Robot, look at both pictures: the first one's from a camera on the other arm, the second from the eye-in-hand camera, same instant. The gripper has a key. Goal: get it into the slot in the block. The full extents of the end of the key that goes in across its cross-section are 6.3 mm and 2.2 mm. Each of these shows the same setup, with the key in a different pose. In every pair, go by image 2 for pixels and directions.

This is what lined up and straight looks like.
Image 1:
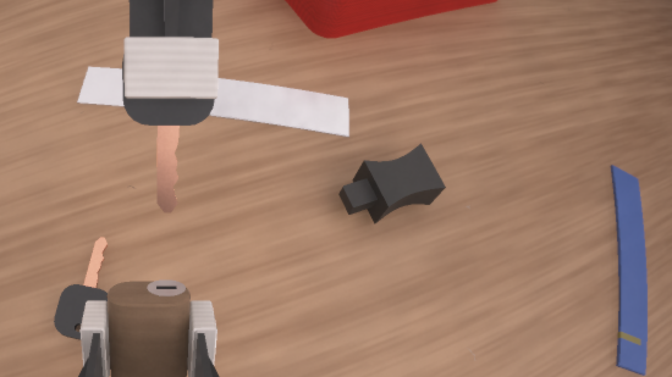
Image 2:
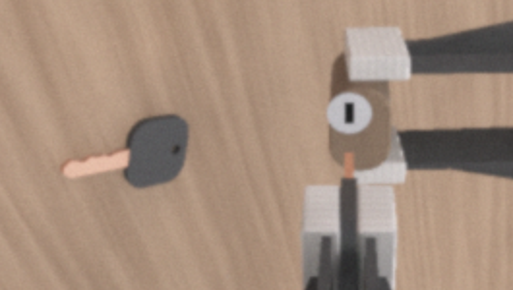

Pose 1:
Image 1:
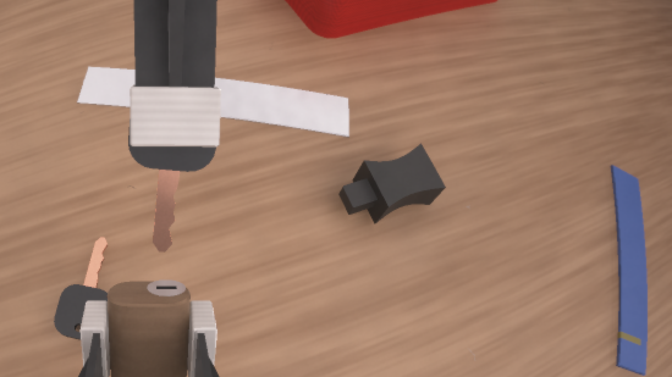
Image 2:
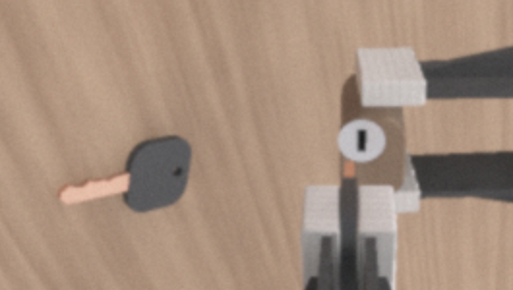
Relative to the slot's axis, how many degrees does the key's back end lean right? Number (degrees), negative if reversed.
0
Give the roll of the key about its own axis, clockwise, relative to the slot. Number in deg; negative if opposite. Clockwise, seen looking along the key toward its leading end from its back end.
0
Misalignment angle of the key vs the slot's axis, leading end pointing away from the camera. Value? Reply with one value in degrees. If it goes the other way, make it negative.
5
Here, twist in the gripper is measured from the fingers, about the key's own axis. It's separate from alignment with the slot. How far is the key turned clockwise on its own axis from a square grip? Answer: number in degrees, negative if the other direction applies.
0
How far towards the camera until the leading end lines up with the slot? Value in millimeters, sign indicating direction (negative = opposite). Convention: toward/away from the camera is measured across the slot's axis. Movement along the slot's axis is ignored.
1.5
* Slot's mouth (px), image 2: [361, 140]
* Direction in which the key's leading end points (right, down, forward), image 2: [0.01, -0.38, 0.93]
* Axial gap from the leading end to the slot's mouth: 11.4 mm

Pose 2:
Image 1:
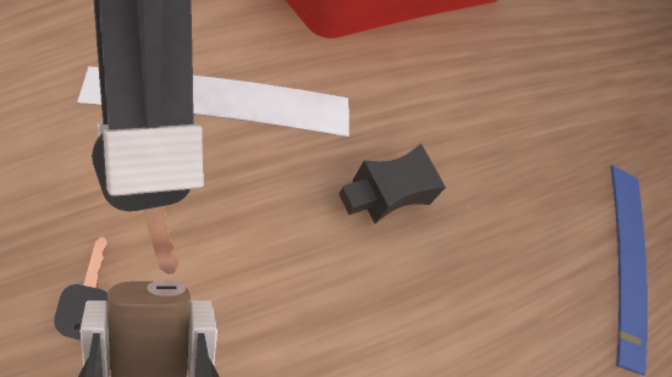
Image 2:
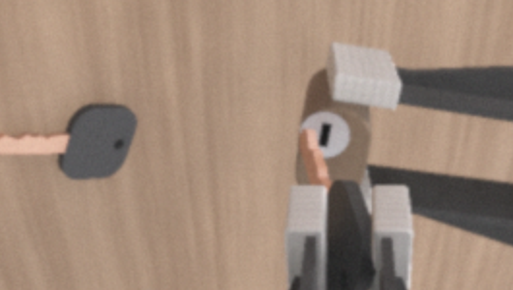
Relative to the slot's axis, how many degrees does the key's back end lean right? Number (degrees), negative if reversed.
15
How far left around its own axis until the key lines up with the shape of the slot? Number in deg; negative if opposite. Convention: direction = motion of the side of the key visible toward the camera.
3
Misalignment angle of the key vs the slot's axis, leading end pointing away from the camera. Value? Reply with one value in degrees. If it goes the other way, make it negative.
-15
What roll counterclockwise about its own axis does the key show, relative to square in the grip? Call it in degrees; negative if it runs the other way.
-16
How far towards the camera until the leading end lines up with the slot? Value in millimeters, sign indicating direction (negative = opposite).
-2.1
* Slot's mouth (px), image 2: [324, 135]
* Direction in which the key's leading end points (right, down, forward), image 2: [-0.23, -0.64, 0.74]
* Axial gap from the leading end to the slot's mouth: 3.4 mm

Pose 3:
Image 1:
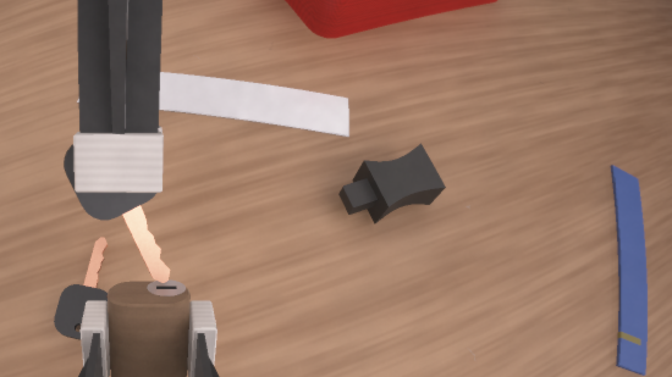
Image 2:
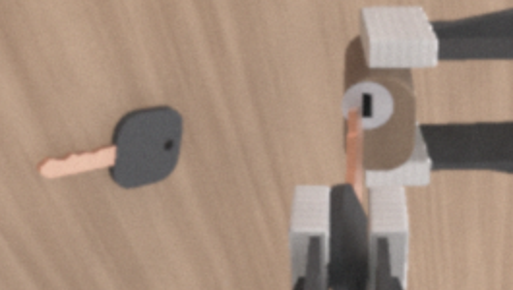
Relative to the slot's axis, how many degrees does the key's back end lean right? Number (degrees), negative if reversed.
-2
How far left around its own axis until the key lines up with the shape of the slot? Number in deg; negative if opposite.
-15
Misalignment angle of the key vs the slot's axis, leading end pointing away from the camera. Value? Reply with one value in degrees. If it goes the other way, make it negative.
-24
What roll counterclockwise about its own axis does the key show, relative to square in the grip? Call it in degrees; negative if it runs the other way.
15
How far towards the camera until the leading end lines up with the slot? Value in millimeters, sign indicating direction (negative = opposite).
0.4
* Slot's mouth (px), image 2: [367, 105]
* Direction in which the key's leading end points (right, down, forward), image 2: [0.03, -0.79, 0.62]
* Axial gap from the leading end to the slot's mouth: 1.1 mm
